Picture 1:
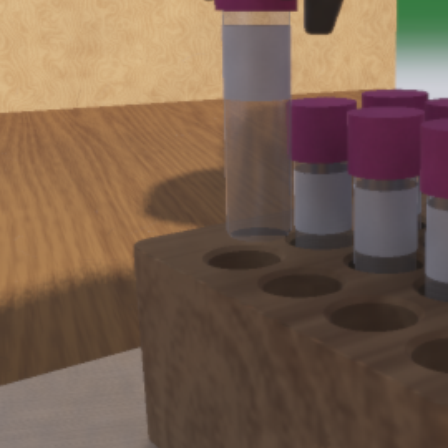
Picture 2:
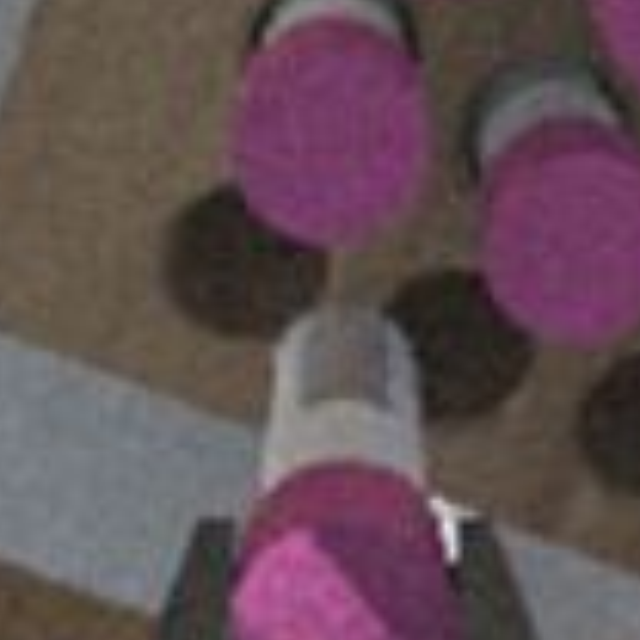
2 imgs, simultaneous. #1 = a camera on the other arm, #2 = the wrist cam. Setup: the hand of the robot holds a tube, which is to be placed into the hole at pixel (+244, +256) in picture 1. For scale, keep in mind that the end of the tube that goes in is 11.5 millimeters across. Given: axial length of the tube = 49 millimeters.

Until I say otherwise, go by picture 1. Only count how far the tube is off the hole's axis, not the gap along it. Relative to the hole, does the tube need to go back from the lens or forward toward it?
Back from the lens, 10 mm.
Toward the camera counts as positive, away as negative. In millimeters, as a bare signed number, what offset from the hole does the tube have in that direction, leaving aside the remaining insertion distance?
10
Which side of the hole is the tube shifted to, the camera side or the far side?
The camera side, 10 mm.
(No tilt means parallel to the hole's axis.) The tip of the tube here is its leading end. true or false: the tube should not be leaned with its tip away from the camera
false
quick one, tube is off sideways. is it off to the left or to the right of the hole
to the right
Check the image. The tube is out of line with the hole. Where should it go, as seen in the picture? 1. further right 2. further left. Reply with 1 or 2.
2
